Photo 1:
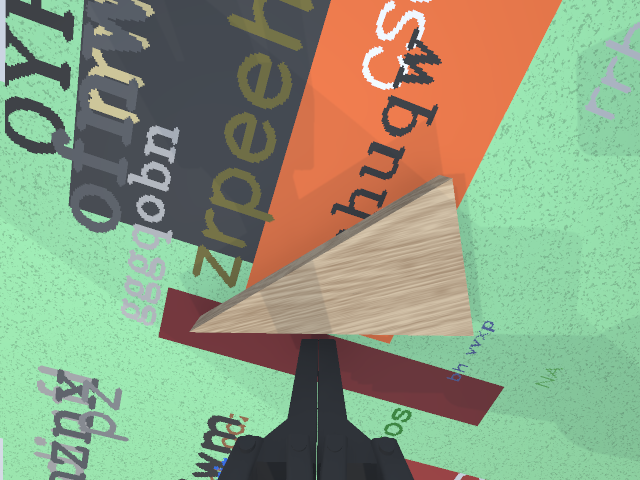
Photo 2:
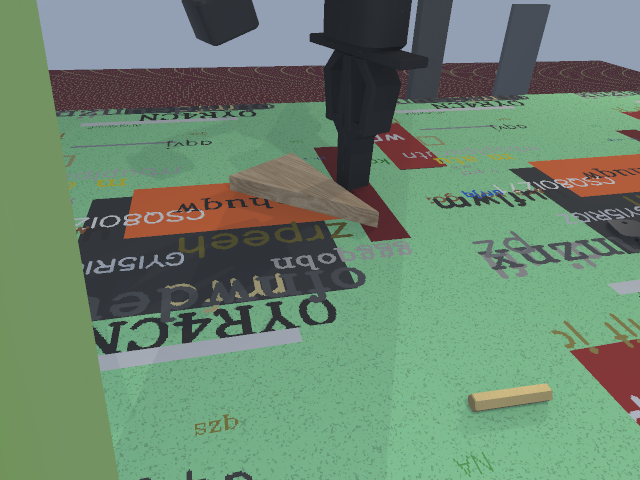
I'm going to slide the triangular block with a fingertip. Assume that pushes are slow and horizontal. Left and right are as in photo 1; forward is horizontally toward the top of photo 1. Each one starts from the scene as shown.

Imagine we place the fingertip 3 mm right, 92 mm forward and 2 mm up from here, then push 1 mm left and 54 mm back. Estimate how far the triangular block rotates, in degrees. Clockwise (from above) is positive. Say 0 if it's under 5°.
-26

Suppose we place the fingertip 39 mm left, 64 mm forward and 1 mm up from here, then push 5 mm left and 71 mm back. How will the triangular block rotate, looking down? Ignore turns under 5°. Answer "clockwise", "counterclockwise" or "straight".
counterclockwise

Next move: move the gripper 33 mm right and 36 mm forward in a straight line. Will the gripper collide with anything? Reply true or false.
true
